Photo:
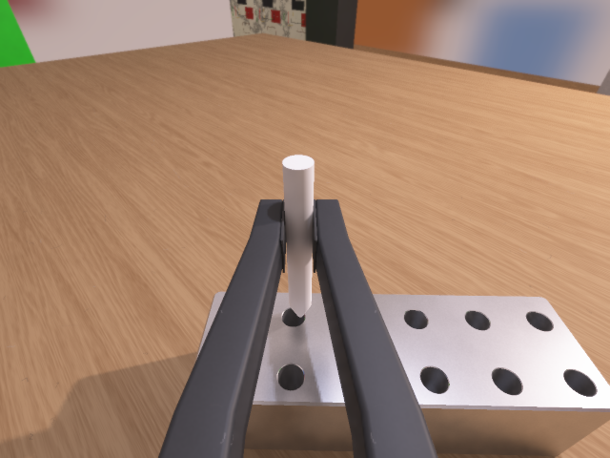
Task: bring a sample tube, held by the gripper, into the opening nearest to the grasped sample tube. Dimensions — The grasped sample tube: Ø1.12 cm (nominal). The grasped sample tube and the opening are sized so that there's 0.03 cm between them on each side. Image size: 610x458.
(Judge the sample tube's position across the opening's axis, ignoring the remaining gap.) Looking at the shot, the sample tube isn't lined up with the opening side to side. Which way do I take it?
Left
